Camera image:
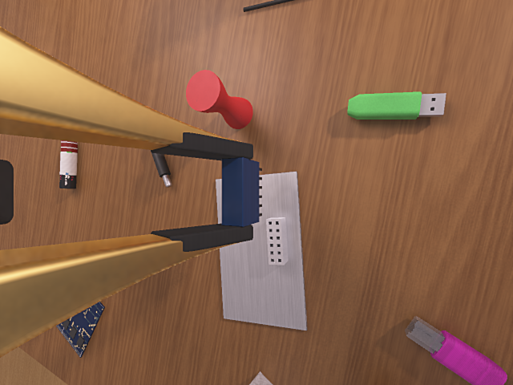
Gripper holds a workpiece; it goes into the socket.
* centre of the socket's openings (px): [274, 241]
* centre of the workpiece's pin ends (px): [256, 192]
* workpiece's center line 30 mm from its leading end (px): [232, 192]
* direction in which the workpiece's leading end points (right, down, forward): [0.38, 0.00, 0.93]
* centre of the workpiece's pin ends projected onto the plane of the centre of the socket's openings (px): [273, 192]
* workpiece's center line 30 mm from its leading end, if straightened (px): [231, 192]
